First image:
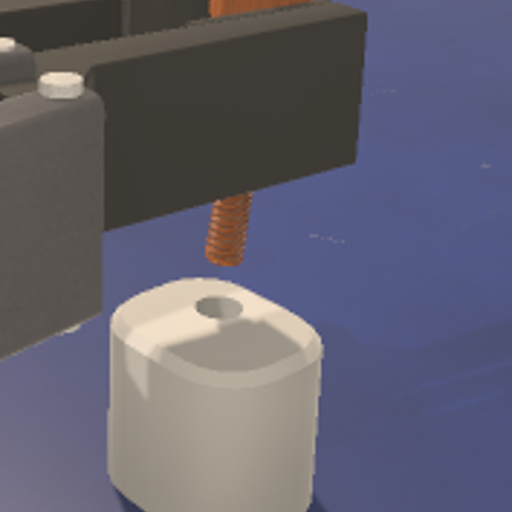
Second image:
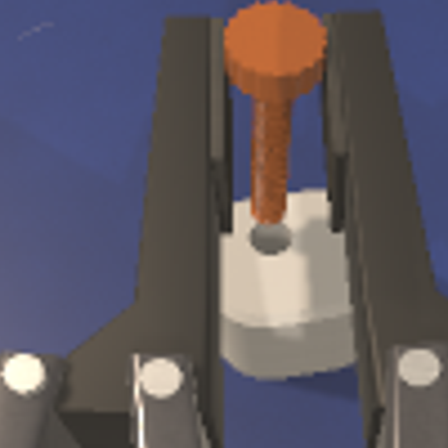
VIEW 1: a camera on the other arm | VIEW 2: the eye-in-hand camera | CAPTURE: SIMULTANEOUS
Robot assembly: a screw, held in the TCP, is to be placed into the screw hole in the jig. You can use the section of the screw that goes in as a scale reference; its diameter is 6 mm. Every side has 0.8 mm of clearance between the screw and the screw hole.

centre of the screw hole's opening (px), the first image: [219, 307]
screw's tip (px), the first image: [223, 258]
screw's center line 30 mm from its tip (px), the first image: [251, 72]
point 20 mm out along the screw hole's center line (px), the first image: [224, 187]
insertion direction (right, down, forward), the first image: [-0.01, 0.94, 0.33]
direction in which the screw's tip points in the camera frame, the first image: [-0.10, 0.94, 0.34]
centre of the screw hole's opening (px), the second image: [270, 236]
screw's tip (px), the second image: [268, 211]
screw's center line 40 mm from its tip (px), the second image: [274, 54]
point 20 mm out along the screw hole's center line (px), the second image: [266, 179]
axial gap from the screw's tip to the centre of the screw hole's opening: 8.1 mm
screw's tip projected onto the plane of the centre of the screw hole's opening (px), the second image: [269, 234]
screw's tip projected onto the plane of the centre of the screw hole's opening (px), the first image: [221, 306]

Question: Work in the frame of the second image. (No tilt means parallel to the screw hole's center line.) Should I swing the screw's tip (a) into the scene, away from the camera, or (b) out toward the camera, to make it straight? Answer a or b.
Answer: a

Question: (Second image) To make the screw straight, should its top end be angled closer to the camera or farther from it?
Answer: It should be angled closer to the camera.

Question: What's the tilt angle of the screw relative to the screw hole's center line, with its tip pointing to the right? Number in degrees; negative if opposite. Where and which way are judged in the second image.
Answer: -3.3

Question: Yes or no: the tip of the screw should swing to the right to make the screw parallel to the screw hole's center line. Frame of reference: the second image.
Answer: yes

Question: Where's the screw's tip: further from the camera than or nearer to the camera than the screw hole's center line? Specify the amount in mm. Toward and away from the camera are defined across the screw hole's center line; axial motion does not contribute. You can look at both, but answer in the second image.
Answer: further, 0.6 mm
